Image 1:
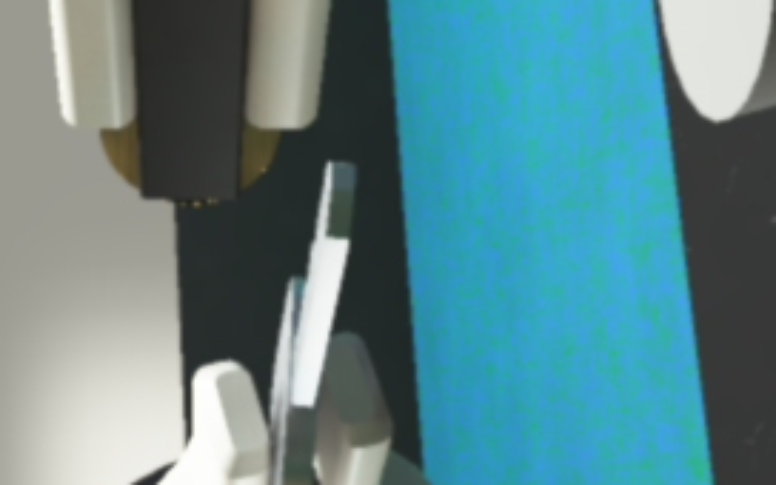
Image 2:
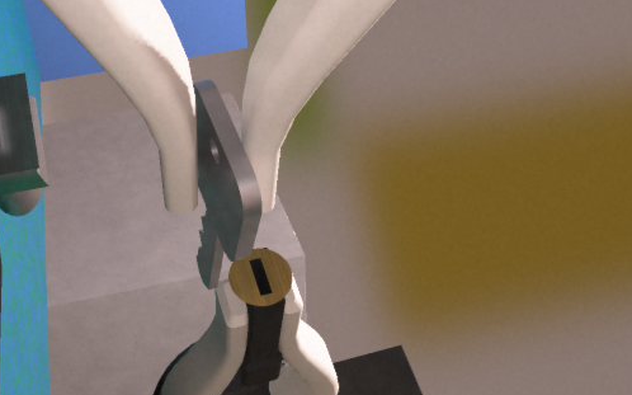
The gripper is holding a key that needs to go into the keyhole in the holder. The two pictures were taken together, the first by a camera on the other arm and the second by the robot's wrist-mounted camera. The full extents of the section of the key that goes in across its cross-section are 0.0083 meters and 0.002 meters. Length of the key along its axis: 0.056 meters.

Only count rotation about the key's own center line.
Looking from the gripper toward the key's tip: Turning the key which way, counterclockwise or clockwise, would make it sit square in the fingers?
Clockwise

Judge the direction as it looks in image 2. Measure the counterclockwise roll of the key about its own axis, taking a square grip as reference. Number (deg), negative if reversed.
20

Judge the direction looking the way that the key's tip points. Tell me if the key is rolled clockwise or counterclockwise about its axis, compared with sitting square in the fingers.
Counterclockwise

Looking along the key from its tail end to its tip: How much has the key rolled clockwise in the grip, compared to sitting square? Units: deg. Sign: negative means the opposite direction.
-20
